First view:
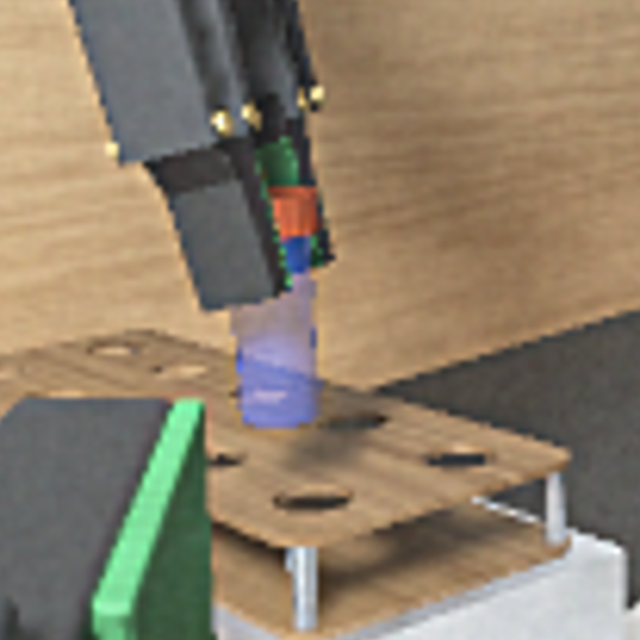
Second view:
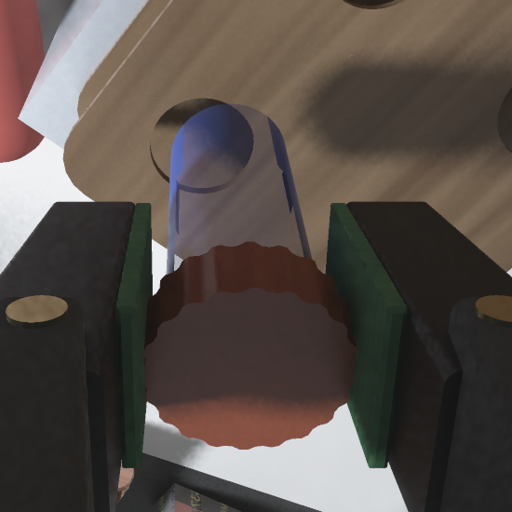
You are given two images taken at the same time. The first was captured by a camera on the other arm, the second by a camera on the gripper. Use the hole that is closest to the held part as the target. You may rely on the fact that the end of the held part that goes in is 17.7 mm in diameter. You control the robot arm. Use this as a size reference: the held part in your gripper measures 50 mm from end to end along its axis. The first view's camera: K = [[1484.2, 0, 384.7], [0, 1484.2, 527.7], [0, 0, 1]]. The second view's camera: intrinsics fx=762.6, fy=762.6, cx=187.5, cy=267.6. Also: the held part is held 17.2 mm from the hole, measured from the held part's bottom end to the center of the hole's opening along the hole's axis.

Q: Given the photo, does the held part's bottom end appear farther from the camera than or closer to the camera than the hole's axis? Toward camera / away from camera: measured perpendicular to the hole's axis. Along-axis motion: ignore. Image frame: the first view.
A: farther

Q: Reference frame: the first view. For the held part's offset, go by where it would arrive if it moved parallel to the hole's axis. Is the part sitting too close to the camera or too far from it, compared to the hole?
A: Too far

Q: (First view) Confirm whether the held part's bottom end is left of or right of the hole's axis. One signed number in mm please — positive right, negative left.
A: -5.7
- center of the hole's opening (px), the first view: (312, 498)
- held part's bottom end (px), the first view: (281, 419)
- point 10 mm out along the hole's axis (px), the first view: (309, 455)
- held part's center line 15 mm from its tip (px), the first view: (276, 353)
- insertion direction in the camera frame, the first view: [0.05, 0.94, 0.34]
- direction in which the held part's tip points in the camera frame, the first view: [0.05, 0.94, 0.34]
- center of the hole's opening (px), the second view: (202, 147)
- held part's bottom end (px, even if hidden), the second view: (228, 155)
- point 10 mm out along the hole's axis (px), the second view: (203, 174)
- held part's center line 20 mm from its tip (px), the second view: (234, 222)
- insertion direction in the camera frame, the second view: [0.00, -0.57, 0.82]
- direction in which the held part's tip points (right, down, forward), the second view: [0.00, -0.57, 0.82]
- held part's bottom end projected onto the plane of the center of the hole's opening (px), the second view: (223, 110)
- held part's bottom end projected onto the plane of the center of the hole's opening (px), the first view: (287, 492)

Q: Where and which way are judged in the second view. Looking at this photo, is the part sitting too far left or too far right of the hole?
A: It's sitting too far right.

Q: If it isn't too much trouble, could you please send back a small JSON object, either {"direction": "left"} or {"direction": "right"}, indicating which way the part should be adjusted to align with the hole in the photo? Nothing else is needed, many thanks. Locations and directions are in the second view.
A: {"direction": "left"}
